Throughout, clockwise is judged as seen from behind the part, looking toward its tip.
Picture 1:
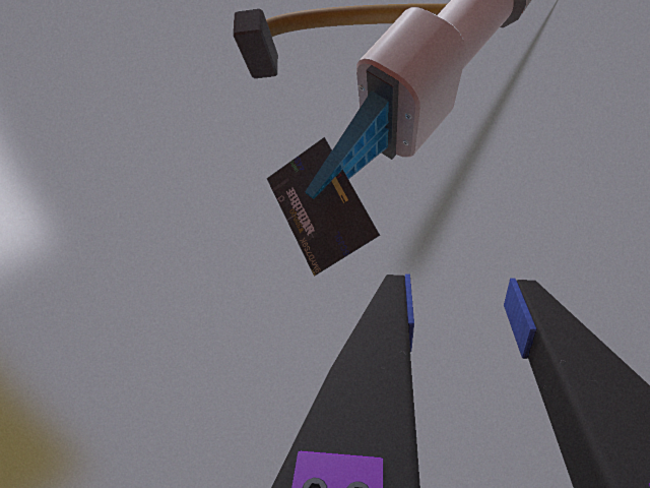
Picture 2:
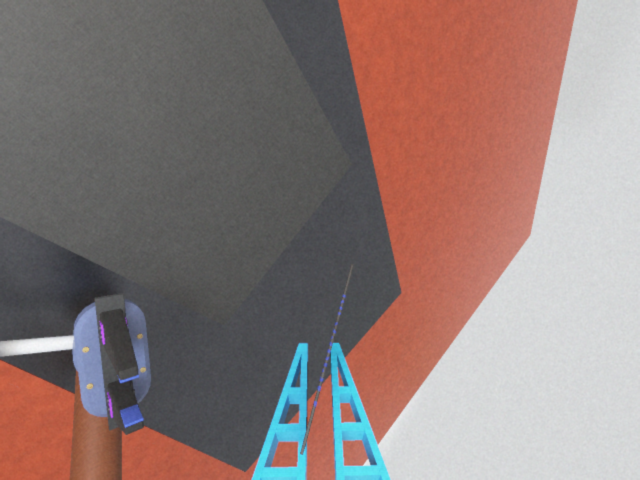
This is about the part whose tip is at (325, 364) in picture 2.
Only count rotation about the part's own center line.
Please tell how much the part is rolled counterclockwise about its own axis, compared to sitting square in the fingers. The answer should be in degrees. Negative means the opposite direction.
-17
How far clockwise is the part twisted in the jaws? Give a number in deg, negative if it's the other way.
17
